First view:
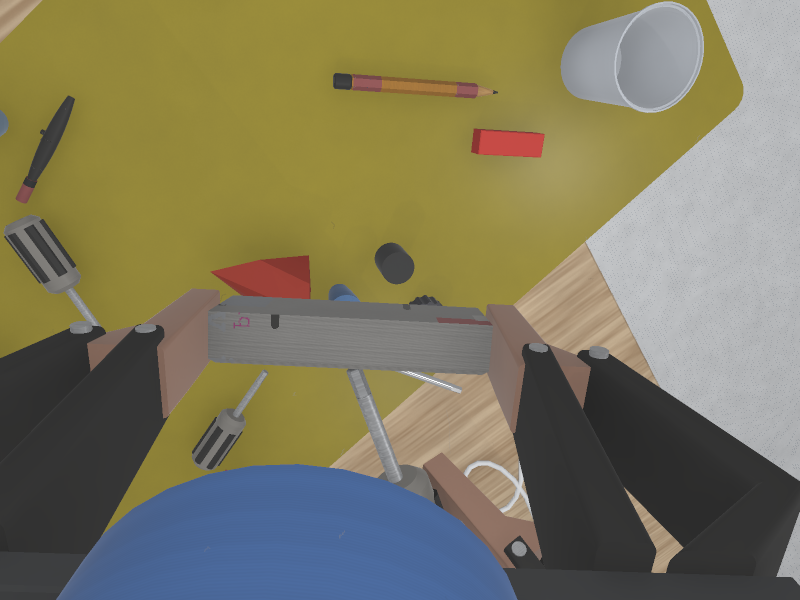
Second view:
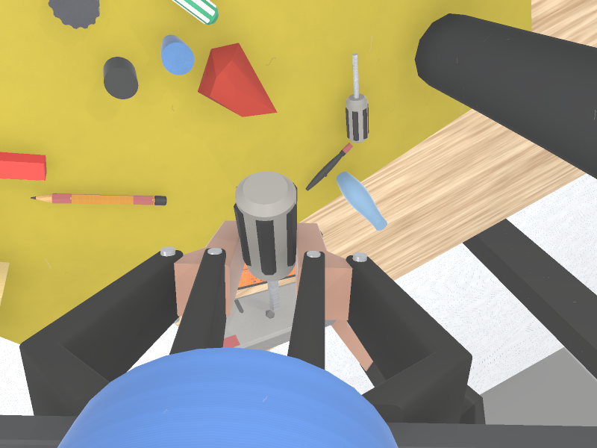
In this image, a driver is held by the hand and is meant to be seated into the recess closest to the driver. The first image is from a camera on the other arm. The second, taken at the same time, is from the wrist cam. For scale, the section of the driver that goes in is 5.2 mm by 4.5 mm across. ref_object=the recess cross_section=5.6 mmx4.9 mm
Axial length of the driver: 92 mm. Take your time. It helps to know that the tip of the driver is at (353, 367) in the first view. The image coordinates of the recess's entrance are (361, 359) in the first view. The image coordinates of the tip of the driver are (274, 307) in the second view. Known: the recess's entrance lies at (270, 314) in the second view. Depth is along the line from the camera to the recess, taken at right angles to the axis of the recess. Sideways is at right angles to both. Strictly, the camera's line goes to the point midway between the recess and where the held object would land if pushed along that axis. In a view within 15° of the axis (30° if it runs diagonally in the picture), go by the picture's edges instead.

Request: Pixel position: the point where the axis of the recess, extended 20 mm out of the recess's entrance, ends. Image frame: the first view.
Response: (358, 418)

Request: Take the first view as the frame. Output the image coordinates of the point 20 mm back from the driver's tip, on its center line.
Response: (373, 420)

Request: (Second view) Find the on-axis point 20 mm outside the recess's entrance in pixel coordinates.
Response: (283, 292)

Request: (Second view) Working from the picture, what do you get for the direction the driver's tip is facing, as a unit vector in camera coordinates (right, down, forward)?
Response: [-0.01, 0.61, 0.79]

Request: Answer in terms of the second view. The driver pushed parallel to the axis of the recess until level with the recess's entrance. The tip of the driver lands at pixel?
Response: (272, 310)

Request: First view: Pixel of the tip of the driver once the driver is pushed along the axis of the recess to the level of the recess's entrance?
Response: (353, 357)

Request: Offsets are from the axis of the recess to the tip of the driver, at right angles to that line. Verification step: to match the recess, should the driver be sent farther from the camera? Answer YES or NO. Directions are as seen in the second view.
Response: NO

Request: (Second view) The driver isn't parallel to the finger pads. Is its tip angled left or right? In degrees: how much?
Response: 2° right

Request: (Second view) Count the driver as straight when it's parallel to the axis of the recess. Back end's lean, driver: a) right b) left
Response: b

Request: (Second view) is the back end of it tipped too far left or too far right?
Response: left

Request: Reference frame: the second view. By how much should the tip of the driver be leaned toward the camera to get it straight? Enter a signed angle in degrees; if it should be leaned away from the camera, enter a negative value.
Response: 16°

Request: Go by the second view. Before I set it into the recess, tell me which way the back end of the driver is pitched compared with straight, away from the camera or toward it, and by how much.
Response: Toward the camera by 16°
